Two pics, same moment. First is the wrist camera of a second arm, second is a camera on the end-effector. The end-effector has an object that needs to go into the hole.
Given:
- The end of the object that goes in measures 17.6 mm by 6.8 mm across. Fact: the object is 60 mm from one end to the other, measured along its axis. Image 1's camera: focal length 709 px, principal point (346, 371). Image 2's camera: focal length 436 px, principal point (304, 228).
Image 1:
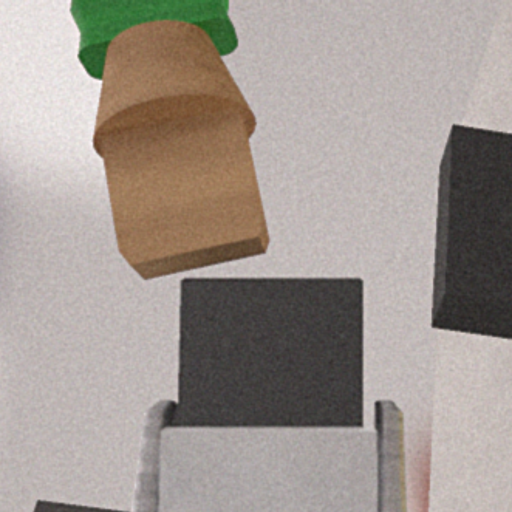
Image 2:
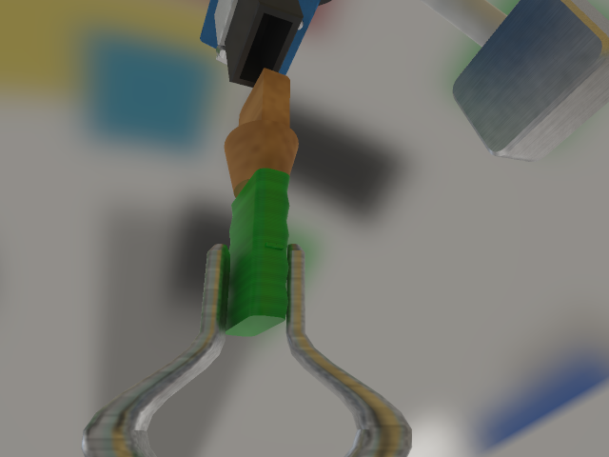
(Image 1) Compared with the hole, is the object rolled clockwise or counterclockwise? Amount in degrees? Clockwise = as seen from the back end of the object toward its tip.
1° clockwise
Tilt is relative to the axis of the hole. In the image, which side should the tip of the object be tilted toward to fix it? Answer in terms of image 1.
Left
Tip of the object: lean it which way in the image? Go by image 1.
Left
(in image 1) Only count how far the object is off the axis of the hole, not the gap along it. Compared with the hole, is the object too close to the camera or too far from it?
Too close
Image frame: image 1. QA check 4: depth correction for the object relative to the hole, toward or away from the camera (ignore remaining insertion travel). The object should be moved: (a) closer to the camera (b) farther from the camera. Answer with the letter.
b
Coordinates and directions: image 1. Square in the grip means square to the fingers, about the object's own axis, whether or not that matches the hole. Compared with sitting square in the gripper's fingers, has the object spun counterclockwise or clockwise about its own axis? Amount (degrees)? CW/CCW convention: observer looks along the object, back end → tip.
26° clockwise
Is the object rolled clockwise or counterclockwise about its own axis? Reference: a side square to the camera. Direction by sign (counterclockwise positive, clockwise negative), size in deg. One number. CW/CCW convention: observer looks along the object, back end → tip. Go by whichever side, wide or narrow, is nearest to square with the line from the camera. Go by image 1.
-9
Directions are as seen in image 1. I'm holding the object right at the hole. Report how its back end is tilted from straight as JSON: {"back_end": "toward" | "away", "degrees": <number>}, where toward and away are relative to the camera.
{"back_end": "away", "degrees": 7}
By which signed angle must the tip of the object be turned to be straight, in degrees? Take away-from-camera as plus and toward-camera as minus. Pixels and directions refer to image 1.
+7°
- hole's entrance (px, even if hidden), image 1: (276, 287)
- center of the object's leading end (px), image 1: (199, 259)
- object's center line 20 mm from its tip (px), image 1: (172, 114)
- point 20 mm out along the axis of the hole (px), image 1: (277, 135)
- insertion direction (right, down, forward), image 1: [0.00, 1.00, -0.10]
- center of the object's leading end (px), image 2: (263, 92)
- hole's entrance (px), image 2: (264, 51)
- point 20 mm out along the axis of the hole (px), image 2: (276, 106)
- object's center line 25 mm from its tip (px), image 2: (259, 175)
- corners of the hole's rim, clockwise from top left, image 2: (263, 12), (293, 22), (265, 85), (239, 78)
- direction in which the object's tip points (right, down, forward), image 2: [0.00, -0.90, 0.43]
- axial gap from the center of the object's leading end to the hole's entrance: 3 mm
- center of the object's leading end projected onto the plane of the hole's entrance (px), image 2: (262, 85)
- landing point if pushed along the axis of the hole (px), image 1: (199, 282)
